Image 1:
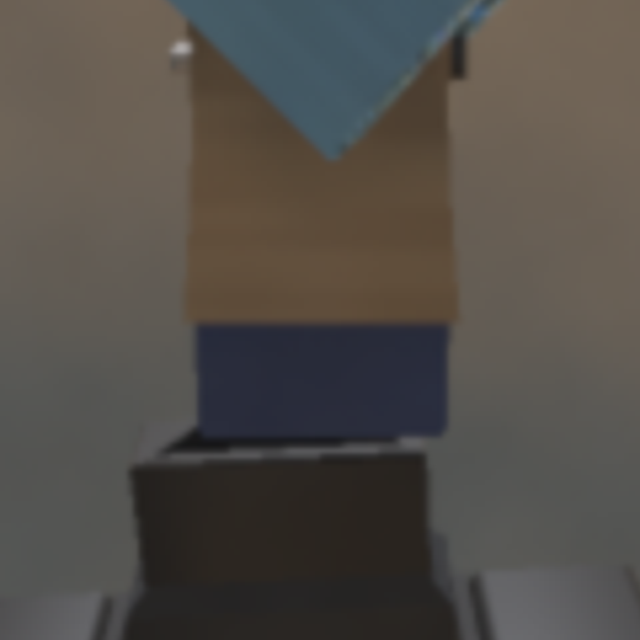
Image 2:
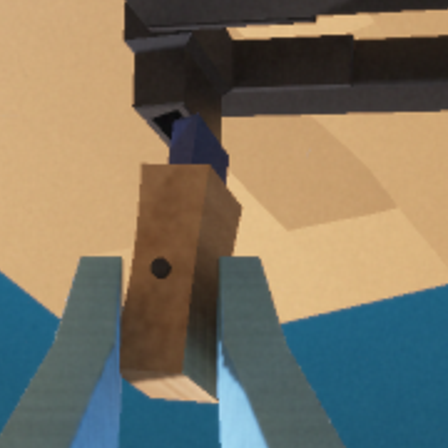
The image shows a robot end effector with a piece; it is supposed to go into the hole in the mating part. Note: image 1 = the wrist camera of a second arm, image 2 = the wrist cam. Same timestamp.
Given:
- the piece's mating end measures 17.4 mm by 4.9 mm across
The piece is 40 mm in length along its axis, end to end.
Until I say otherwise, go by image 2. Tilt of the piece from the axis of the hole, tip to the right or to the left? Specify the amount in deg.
Right, 7°

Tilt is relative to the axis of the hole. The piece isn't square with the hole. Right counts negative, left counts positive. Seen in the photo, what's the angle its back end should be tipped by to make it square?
-7°

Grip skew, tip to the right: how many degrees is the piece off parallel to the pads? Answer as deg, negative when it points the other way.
8

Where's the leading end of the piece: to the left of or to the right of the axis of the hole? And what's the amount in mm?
Right, 4 mm

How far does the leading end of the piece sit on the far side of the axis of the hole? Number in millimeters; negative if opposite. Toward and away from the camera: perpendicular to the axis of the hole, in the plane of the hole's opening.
-5

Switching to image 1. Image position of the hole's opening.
(279, 435)

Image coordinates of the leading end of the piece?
(323, 428)

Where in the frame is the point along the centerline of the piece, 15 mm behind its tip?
(321, 212)

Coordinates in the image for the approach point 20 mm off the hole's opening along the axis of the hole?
(258, 163)

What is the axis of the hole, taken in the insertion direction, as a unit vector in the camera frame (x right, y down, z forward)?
[0.05, 0.86, 0.51]

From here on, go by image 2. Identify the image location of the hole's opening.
(178, 131)

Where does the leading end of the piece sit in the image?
(200, 134)

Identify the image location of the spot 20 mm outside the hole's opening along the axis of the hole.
(176, 249)

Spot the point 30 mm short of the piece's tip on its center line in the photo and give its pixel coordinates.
(174, 319)

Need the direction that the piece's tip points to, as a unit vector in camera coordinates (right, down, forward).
[0.14, -0.86, 0.48]

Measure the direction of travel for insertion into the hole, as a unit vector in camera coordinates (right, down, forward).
[0.02, -0.88, 0.47]

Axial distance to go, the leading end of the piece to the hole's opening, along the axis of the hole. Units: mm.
2 mm

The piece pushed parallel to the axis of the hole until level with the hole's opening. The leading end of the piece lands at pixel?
(200, 120)

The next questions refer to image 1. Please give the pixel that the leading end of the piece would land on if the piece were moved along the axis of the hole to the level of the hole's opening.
(325, 459)

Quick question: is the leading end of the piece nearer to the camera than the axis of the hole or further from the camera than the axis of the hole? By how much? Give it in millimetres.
Nearer, 5 mm
